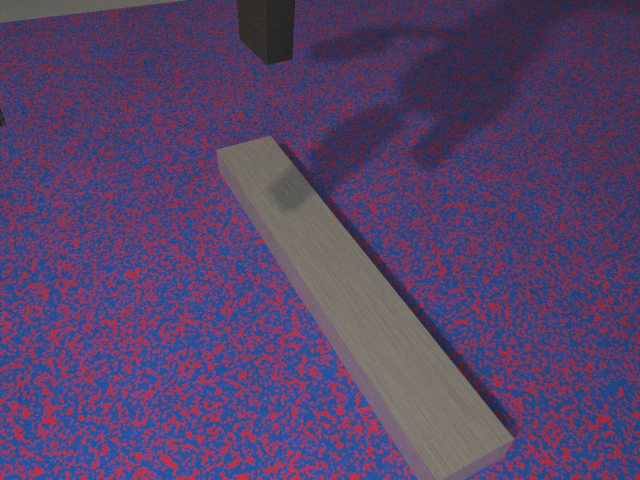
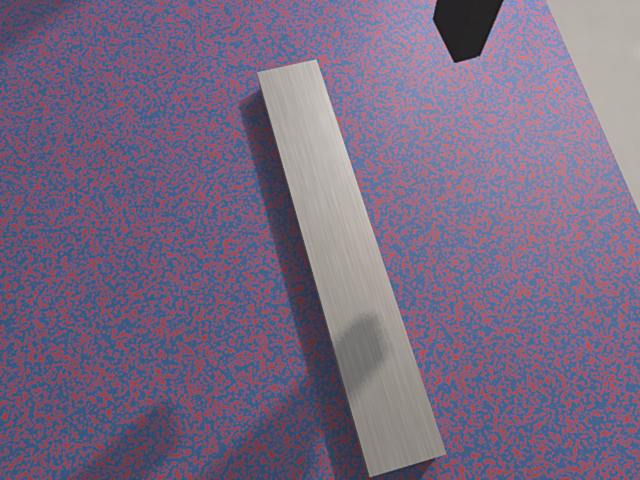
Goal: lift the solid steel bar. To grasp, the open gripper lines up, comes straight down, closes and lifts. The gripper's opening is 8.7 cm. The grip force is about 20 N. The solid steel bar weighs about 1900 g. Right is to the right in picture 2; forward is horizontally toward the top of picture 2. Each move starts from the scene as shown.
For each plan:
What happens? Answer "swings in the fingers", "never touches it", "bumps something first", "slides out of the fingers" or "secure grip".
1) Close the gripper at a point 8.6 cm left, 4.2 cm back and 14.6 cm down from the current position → never touches it
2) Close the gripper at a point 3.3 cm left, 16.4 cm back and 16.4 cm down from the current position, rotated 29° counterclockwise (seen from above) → slides out of the fingers
